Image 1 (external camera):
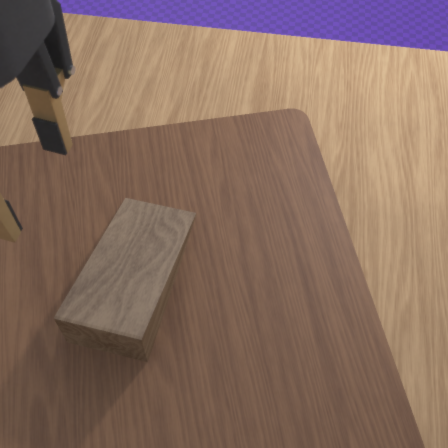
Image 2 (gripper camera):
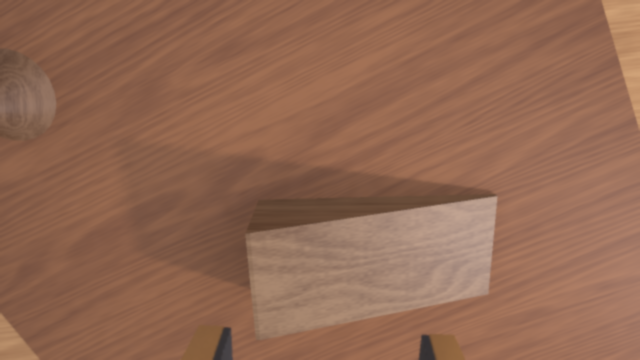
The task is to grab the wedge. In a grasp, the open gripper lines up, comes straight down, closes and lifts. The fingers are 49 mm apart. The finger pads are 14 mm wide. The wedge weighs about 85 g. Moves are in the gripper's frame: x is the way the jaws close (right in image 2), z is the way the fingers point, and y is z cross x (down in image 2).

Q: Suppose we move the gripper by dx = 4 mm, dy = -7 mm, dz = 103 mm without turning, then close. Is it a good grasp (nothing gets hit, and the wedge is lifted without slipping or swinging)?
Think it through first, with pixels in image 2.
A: Open fingertips: (284, 186) and (391, 190)
Their height above the table: 20 mm
Way in: clear.
Between the pads: nothing. They close 5 mm to the side of it.
Answer: No.
